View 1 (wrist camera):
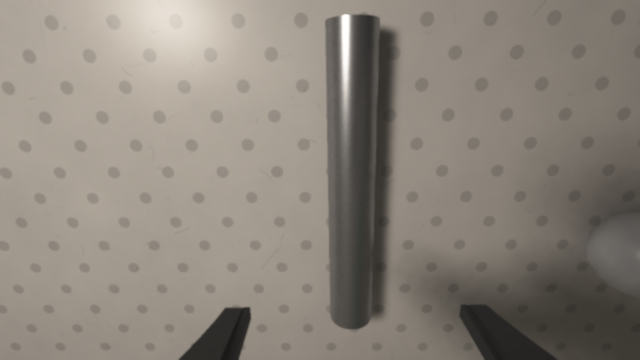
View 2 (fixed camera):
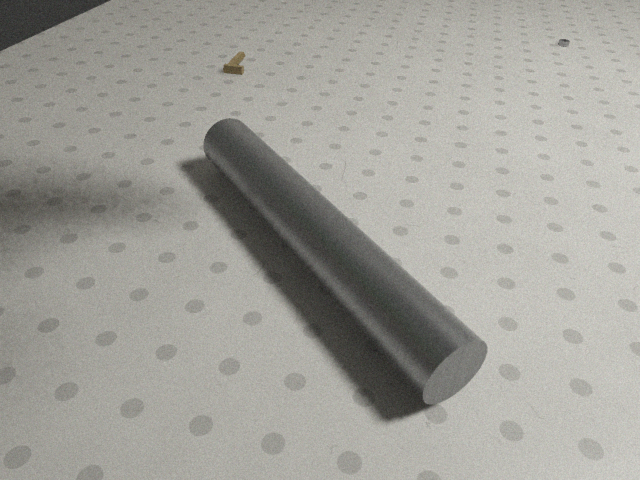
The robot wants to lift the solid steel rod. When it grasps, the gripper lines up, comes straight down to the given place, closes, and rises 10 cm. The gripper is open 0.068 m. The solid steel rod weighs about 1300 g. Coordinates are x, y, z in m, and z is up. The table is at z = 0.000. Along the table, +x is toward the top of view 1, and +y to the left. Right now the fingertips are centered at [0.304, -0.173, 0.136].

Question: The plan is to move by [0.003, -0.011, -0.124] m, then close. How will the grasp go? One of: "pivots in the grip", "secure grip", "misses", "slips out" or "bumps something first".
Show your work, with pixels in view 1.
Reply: Open fingertips: [304, 185] and [402, 183]
Their height above the table: 0.012 m
Way in: clear.
The fingers overlap it by 0.020 m from their tips.
Width at the pads: 0.031 m
Once gripped, the pads press on it head-on.
Weight: about 1300 g
Center of mass: [351, 188], 0.001 m horizontally from the middle of where it's gripped
The pads can hold that.
Answer: secure grip

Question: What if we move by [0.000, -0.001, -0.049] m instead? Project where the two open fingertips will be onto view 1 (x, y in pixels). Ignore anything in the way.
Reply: [275, 240] and [419, 238]

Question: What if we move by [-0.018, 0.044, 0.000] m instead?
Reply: [127, 354] and [323, 352]

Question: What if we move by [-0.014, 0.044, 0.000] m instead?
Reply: [126, 345] and [325, 343]
